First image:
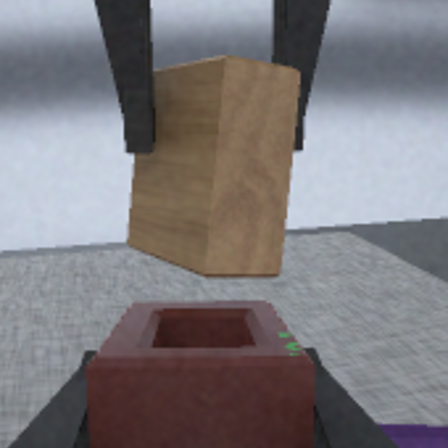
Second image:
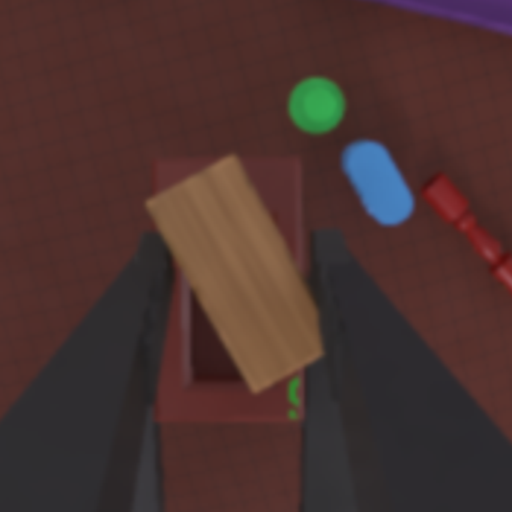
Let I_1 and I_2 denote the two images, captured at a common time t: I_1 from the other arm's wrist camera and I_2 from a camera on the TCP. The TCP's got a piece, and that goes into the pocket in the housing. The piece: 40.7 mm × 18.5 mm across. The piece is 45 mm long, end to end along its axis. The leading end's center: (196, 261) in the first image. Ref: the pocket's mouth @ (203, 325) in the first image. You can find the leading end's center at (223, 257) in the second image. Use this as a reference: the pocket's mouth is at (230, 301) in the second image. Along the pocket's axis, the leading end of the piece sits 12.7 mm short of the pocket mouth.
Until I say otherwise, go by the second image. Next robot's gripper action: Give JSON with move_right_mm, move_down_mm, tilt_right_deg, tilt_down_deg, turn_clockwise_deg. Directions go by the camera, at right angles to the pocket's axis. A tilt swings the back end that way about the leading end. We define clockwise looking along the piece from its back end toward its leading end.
{"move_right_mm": 1.4, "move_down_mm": 11.7, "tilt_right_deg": -6, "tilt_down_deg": -3, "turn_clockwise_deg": 29}
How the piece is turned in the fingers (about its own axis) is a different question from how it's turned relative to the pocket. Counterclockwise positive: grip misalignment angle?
+28°
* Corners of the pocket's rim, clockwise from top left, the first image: (160, 310), (244, 309), (260, 344), (147, 346)
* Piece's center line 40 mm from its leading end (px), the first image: (213, 89)
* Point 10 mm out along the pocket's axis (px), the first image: (202, 279)
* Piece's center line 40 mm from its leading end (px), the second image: (242, 273)
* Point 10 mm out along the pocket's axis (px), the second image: (229, 304)
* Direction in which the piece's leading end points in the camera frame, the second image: [-0.09, 0.15, 0.98]
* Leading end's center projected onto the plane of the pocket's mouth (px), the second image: (224, 257)
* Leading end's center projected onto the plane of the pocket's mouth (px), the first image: (197, 316)
